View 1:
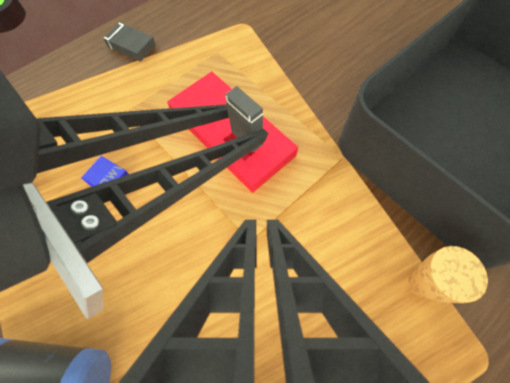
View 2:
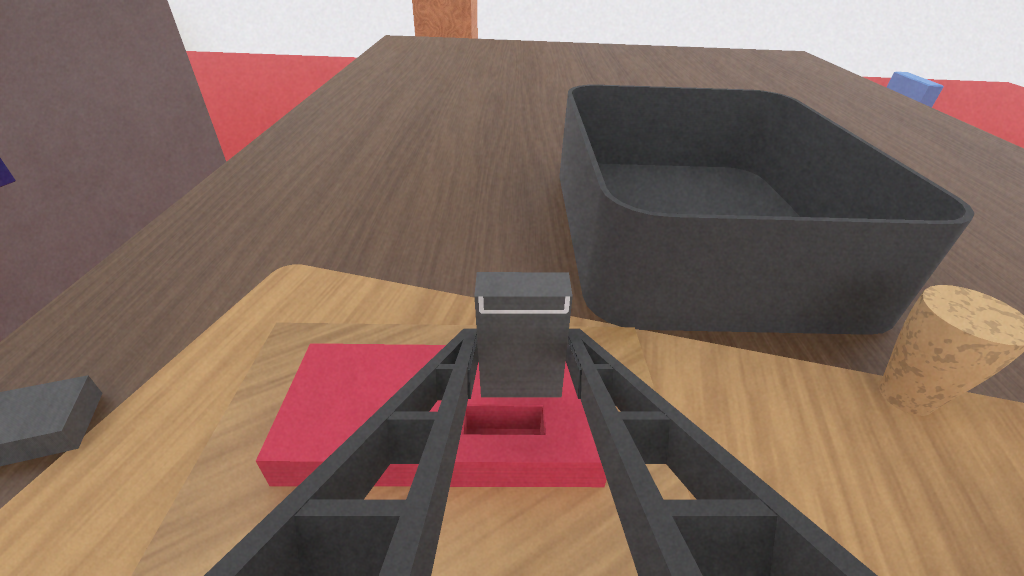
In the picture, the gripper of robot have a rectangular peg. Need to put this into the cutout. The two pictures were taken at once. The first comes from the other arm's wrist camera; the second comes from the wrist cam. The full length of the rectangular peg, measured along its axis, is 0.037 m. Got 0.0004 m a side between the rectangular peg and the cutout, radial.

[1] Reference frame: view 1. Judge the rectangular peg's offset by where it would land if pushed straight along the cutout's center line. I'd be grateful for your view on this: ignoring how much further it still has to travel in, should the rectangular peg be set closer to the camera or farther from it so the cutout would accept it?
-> farther

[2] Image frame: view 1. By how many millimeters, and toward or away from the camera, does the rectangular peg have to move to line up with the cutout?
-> 0.9 mm away from the camera.

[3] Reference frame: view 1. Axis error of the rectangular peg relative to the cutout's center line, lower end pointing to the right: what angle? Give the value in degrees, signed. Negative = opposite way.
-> 1.7

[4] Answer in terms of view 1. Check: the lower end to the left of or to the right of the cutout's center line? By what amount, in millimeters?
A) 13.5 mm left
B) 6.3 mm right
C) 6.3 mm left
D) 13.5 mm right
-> B

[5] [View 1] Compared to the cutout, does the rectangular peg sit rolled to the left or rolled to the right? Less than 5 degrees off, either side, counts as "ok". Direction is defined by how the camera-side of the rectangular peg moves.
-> ok
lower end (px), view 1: [247, 138]
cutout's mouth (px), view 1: [238, 145]
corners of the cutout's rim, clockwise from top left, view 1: [222, 139], [233, 131], [255, 152], [244, 160]
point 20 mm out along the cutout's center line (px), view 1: [237, 129]
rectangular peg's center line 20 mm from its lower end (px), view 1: [245, 119]
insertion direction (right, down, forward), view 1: [0.00, 0.41, 0.91]
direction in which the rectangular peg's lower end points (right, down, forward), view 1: [0.04, 0.42, 0.91]
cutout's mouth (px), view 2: [504, 419]
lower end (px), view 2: [521, 384]
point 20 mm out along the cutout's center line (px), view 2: [505, 373]
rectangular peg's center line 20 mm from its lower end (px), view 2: [522, 335]
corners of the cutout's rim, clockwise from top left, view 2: [465, 405], [542, 405], [545, 434], [463, 433]
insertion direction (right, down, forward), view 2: [-0.03, 0.79, 0.62]
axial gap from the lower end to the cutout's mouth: 10.6 mm
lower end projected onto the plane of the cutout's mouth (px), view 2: [519, 407]
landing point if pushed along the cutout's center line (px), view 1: [247, 146]

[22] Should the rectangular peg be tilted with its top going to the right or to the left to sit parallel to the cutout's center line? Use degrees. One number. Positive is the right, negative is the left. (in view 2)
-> 1.7

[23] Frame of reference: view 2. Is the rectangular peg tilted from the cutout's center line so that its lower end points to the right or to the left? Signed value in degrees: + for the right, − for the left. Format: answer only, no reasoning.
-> 1.7
